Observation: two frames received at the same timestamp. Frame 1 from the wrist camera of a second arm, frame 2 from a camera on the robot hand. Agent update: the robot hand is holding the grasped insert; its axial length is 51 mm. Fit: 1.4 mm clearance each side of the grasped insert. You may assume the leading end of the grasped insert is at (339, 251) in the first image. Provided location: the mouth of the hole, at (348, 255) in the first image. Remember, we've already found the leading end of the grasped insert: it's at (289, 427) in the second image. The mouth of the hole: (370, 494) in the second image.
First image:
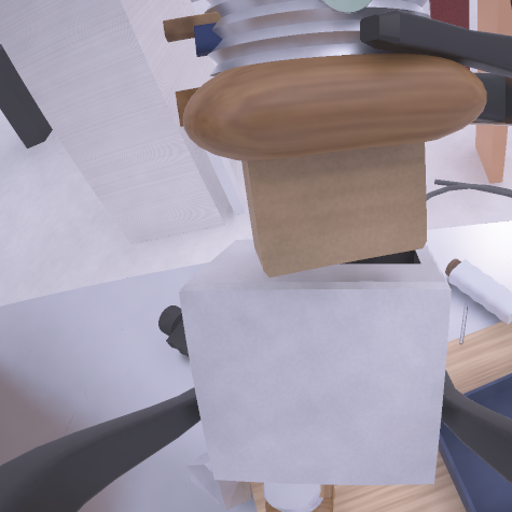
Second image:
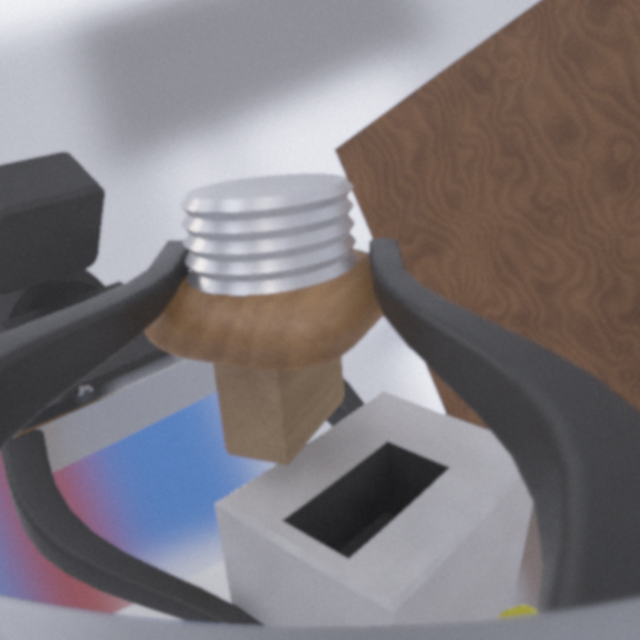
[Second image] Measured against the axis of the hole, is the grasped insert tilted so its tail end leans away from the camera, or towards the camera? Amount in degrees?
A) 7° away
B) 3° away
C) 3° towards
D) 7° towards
A
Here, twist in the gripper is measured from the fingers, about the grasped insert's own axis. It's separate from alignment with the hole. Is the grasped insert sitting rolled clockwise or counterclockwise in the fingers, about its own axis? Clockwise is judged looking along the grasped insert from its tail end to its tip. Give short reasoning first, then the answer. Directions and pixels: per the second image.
Across its tip, its midline runs from (262, 423) to (317, 430)
Square in the fingers, that would run from (259, 428) to (319, 425)
So it's rolled about 21° clockwise
Answer: clockwise
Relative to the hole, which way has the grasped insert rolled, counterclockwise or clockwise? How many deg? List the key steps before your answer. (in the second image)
Across its tip, its midline runs from (262, 423) to (317, 430)
Matched to the hole, that would run from (268, 419) to (312, 435)
So it's rolled about 19° counterclockwise
Answer: 19° counterclockwise
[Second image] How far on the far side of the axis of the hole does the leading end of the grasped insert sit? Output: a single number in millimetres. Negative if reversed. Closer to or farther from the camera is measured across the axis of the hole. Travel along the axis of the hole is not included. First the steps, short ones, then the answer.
The second image: tip at (289, 427), hole at (370, 494)
The first image: tip at (339, 251), hole at (348, 255)
Let g be the gap along the axis, d the offset away from the second image's camera, and s the offset to the right in the second image
s ≈ -15.7 mm
In the second image it looks 13.8 mm out along the axis: 0.75 g + 0.66 d + 0.05 s = 13.8
In the first image it looks 0.8 mm out along the axis: 0.97 g - 0.16 d + 0.19 s = 0.8
Solving: g = 6.4 mm, d = 14.9 mm
Answer: 14.9
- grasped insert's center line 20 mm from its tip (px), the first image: (329, 145)
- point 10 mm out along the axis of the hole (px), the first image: (347, 213)
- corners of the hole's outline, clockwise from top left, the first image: (284, 248), (414, 247), (421, 264), (273, 264)
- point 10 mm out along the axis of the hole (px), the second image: (370, 454)
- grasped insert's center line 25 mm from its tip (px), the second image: (278, 314)
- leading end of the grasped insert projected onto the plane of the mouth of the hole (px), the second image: (291, 450)
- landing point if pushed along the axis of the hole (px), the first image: (339, 283)
